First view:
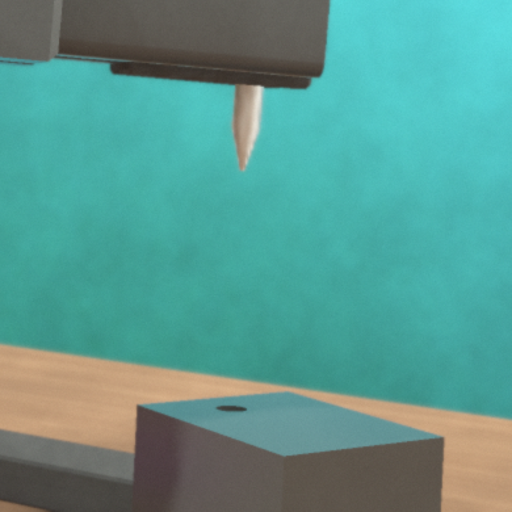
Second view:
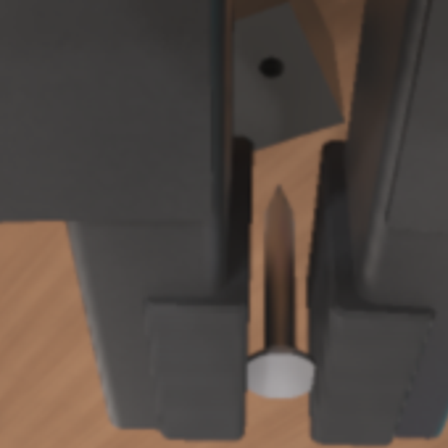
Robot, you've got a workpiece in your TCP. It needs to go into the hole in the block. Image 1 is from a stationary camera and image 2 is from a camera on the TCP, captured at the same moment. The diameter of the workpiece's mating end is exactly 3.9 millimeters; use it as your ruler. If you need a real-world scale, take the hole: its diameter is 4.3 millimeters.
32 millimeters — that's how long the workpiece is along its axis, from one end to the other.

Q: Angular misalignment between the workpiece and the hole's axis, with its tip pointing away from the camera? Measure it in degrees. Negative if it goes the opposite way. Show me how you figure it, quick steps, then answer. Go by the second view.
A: If it were straight, the workpiece would be seen about 39° from end-on
It's seen about 41° from end-on
Its back end leans 41 - 39 = 2° away from the camera, so its tip points toward the camera
So: -2
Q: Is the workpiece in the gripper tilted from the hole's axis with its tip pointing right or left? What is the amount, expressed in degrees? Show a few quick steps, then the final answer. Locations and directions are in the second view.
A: Tip at [279, 186]
30 mm back along its center line: [280, 360]
If it were straight, that would be at [282, 354]
The difference has a component of 3.0 px left
At about 8.87 px/mm, that's 3.0 / 8.87 = 0.3 mm
Its back end leans asin(0.3 / 30) = 1° that way, so its tip points right
So: right, 1°
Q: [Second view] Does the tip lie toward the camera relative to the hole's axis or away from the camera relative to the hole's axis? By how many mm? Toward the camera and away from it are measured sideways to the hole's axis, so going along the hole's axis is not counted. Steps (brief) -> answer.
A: The second view: tip at [279, 186], hole at [271, 67]
The first view: tip at [242, 170], hole at [231, 408]
Let g be the gap along the axis, d the offset away from the second view's camera, and s the offset to the right in the second view
s ≈ 0.6 mm
In the second view it looks 16.5 mm out along the axis: 0.51 g + 0.86 d = 16.5
In the first view it looks 31.8 mm out along the axis: 0.98 g + 0.05 d + 0.19 s = 31.8
Solving: g = 32.3 mm, d = 0.0 mm
So: 0.0 mm
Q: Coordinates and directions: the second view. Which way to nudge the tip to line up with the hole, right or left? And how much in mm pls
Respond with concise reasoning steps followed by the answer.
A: Tip at [279, 186], hole at [271, 67]
Gap along the axis ≈ 32.3 mm
Pushed straight in, it lands at [275, 68]
Its miss has a component of 3.7 px right
Scale that way ≈ 6.13 px/mm
Offset = 3.7 / 6.13 = 0.6 mm
So: left, 0.6 mm
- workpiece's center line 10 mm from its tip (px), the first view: [248, 97]
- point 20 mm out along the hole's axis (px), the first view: [238, 261]
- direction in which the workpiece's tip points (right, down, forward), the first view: [-0.09, 1.00, 0.00]
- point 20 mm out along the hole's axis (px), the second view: [273, 135]
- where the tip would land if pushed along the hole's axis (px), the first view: [230, 407]
